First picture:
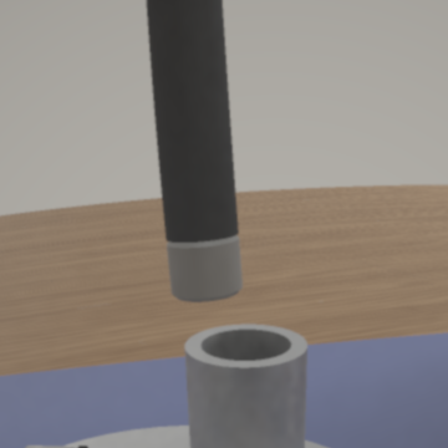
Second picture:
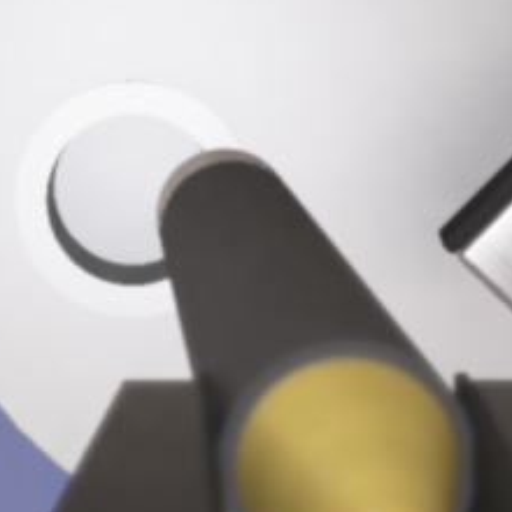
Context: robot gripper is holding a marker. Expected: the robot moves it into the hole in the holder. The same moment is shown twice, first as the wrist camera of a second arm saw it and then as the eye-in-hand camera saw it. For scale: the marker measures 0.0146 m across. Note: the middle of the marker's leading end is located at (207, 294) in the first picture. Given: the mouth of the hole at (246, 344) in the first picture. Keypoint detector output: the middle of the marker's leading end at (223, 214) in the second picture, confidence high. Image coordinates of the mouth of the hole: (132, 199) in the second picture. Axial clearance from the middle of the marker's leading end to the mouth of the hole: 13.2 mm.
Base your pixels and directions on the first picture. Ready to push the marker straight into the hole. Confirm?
No. Tilt the marker's rear end 4° right and 2° closer to the camera, pivoting on its leading end. Move the marker 8.0 mm right and 5.6 mm farther from the camera. Then push it straight in.
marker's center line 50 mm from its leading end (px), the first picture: (187, 47)
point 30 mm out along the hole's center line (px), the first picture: (245, 207)
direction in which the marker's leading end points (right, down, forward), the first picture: [0.06, 0.92, 0.38]
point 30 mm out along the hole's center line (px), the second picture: (132, 220)
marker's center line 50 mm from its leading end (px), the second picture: (267, 304)
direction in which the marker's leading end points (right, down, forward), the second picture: [-0.03, -0.12, 0.99]
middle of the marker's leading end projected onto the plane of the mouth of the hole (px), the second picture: (217, 205)
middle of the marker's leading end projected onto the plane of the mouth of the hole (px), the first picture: (209, 354)
